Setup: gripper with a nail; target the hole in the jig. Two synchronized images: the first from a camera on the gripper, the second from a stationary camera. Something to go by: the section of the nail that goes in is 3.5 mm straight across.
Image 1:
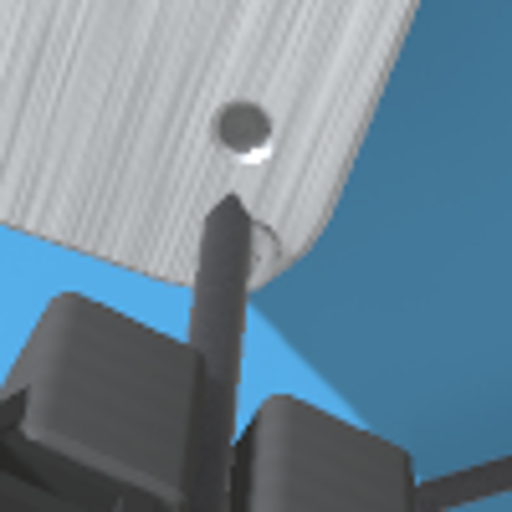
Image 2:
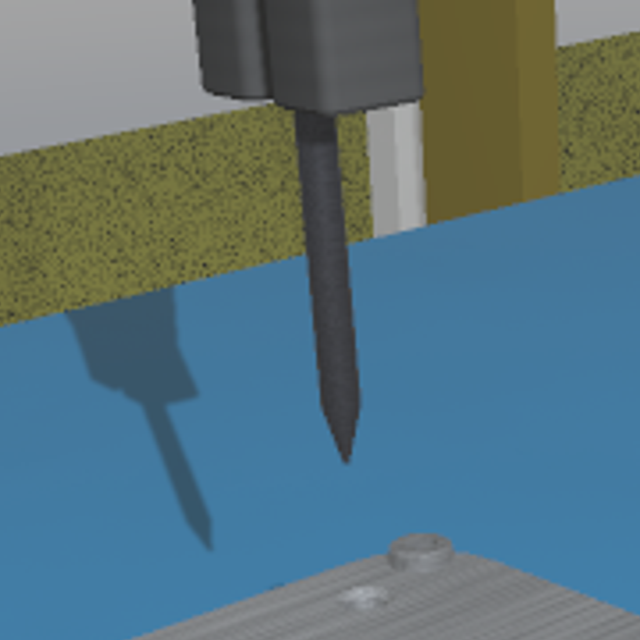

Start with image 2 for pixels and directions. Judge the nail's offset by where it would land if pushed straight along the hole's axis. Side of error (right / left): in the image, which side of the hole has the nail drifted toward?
Left

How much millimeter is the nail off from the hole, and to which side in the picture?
0.8 mm to the left

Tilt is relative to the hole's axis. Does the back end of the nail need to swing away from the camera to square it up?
No

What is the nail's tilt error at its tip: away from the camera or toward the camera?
The tip is off by 2° toward the camera.
